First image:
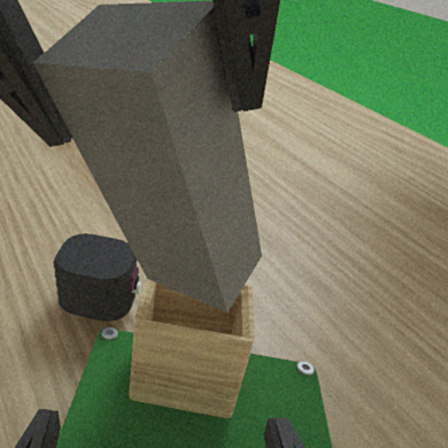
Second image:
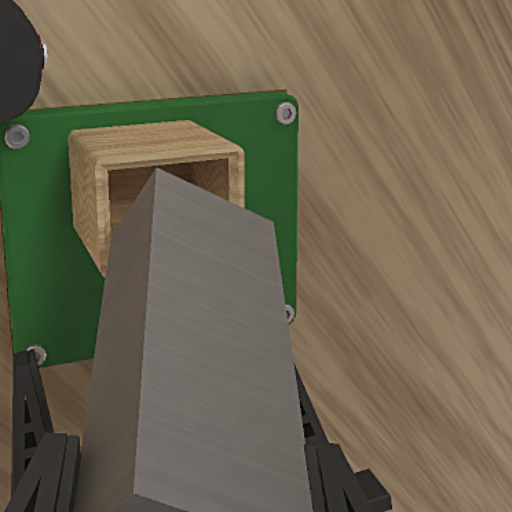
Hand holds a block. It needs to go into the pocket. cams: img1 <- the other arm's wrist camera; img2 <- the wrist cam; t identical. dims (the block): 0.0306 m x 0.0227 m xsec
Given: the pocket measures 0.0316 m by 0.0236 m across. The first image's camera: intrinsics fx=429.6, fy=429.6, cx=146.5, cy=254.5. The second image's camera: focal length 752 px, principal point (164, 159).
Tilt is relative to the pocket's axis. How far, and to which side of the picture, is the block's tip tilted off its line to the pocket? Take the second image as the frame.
17° to the right
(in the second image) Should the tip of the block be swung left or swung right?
It should be swung left.
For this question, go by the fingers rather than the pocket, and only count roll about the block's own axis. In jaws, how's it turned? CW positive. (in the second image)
+28°
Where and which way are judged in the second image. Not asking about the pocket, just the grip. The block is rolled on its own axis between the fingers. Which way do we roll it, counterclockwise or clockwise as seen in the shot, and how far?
Counterclockwise, 28°
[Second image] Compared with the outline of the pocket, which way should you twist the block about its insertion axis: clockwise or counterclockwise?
Twist it counterclockwise.
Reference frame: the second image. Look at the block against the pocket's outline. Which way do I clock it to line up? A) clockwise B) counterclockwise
B
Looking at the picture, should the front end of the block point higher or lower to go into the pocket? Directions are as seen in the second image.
lower
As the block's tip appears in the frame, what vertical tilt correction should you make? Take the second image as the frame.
Tip tilted down
